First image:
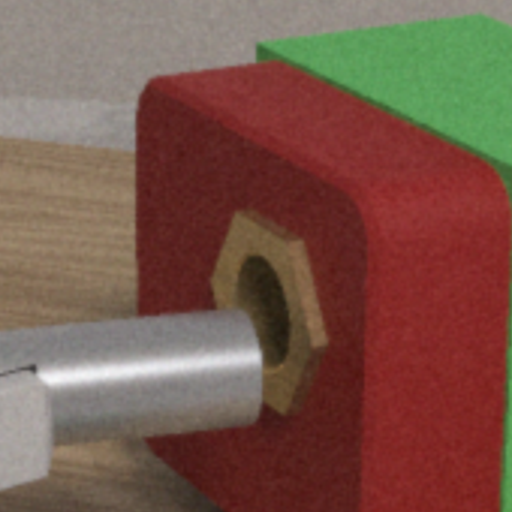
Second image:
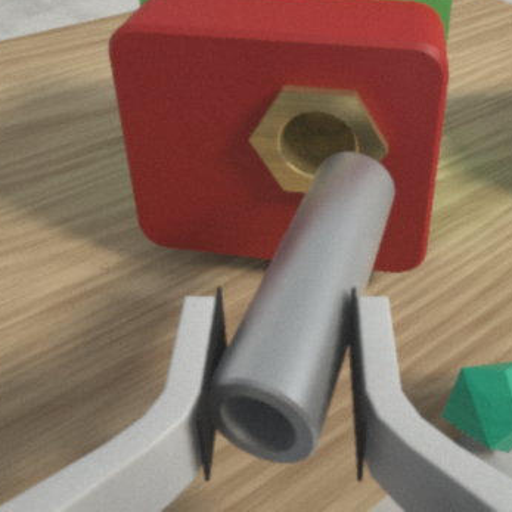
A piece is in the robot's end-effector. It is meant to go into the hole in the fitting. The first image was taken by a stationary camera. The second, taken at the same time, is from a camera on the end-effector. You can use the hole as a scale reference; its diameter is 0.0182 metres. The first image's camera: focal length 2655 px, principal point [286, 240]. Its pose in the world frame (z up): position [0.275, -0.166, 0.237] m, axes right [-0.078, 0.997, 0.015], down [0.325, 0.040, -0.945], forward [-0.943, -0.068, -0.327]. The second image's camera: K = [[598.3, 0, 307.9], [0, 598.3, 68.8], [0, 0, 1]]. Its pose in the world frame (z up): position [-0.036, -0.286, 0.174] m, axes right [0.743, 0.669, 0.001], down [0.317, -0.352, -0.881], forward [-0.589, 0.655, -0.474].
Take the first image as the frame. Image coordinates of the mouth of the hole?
[260, 313]
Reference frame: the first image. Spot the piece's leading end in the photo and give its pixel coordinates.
[243, 366]
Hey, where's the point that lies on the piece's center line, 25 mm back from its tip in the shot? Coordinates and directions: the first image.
[84, 383]
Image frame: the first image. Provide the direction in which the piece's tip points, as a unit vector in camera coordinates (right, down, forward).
[0.94, -0.08, 0.32]
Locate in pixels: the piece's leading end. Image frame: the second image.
[354, 185]
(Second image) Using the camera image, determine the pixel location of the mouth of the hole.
[317, 146]
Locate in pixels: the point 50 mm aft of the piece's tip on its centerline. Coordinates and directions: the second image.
[275, 381]
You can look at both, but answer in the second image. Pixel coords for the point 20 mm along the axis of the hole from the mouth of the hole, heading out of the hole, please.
[304, 202]
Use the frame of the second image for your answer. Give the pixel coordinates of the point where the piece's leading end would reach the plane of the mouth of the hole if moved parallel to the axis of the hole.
[357, 163]
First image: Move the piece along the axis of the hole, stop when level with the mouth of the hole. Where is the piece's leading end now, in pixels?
[289, 357]
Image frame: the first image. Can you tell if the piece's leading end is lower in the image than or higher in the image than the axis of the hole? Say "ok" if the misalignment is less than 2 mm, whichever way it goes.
Lower
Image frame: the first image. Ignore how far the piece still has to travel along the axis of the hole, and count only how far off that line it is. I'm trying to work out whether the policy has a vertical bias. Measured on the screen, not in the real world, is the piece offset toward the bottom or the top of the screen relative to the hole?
Bottom
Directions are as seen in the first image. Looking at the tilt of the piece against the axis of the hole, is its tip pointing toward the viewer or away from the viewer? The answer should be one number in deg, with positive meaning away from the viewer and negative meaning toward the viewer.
-9
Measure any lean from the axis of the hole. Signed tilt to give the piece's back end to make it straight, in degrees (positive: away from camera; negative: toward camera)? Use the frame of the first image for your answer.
-9°
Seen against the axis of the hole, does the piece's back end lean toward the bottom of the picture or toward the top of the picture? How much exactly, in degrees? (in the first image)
Up, 5°
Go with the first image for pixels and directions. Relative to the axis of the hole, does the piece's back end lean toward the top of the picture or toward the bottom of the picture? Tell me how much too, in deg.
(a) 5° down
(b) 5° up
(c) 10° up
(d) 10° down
b
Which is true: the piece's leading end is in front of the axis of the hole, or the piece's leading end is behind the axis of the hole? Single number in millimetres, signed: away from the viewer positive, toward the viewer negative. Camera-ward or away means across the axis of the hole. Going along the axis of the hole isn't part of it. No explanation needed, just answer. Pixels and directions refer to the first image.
-7.1
